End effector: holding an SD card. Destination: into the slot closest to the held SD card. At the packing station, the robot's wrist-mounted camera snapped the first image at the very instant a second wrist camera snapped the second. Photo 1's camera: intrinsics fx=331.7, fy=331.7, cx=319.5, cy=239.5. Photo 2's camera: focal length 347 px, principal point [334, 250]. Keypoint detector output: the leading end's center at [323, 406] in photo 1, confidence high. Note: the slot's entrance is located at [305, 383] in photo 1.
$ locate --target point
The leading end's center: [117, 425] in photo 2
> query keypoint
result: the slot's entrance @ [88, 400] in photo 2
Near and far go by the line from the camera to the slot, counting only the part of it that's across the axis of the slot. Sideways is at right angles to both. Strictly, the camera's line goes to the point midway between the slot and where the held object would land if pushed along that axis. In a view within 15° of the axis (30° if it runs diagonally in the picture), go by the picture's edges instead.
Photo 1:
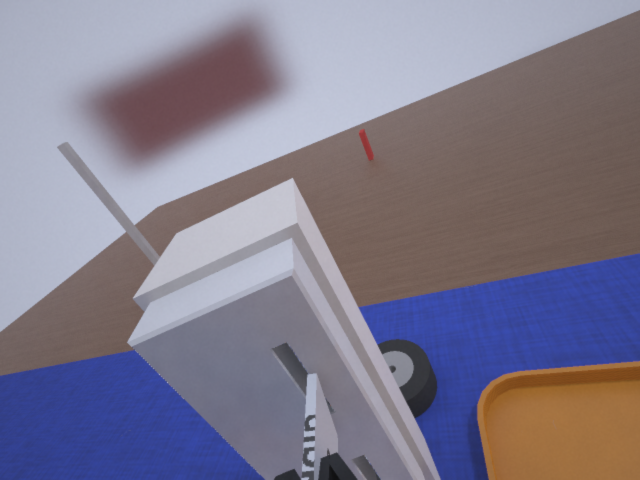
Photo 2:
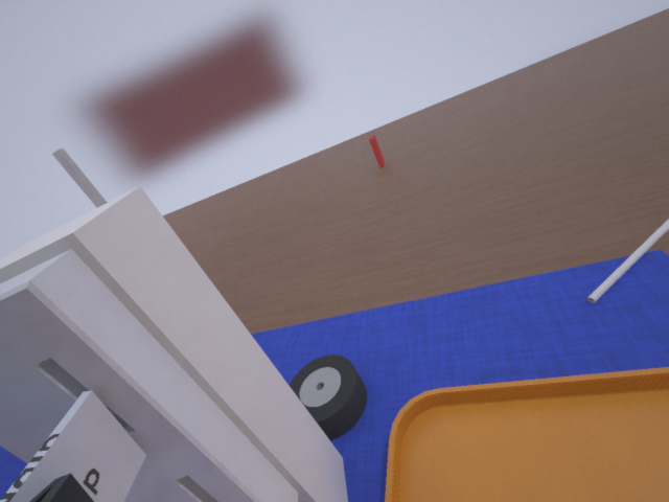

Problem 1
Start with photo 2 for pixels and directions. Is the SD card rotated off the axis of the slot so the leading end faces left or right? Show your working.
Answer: Leading end at [117, 425]
10 mm back along its center line: [89, 470]
If it were straight, that would be at [94, 469]
The difference has a component of 3.4 px left
At about 5.34 px/mm, that's 3.4 / 5.34 = 0.6 mm
Its tail end leans asin(0.6 / 10) = 3° that way, so its leading end points right
Answer: right
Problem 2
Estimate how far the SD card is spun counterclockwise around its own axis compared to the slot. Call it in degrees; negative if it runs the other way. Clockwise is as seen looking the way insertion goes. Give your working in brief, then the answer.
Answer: Across its leading end, its midline runs from [88, 390] to [142, 455]
Matched to the slot, that would run from [78, 392] to [151, 453]
So it's rolled about 12° clockwise
Answer: -12
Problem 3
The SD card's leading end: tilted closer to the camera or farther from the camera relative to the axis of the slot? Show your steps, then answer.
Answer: If it were straight, the SD card would be seen about 55° from end-on
It's seen about 61° from end-on
Its tail end leans 61 - 55 = 6° farther from the camera, so its leading end points closer to the camera
Answer: closer
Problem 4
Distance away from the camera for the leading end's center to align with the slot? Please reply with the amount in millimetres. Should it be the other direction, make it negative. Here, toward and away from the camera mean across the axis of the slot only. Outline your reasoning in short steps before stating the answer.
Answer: Photo 2: leading end at [117, 425], slot at [88, 400]
Photo 1: leading end at [323, 406], slot at [305, 383]
Let g be the gap along the axis, d the offset away from photo 2's camera, and s the offset to the right in photo 2
s ≈ 7.8 mm
In photo 2 it looks 2.6 mm out along the axis: 0.8 g + 0.59 d - 0.03 s = 2.6
In photo 1 it looks 4.0 mm across the axis (right is positive): -0.59 d + 0.81 s = 4.0
Solving: g = 0.6 mm, d = 3.9 mm
Answer: -3.9
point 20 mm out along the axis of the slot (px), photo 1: [312, 478]
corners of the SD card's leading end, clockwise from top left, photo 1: [307, 373], [316, 372], [337, 434], [329, 435]
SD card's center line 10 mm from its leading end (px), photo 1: [323, 450]
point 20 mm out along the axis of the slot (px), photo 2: [25, 499]
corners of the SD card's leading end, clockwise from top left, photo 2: [83, 391], [92, 389], [146, 454], [138, 455]
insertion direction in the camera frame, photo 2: [-0.10, -0.44, 0.89]
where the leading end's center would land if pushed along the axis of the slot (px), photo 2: [118, 422]
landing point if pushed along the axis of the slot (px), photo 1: [323, 404]
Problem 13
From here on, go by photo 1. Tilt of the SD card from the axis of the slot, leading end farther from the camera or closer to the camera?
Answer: closer
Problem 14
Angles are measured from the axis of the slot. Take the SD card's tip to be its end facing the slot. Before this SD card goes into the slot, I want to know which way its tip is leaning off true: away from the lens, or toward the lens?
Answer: Toward the lens
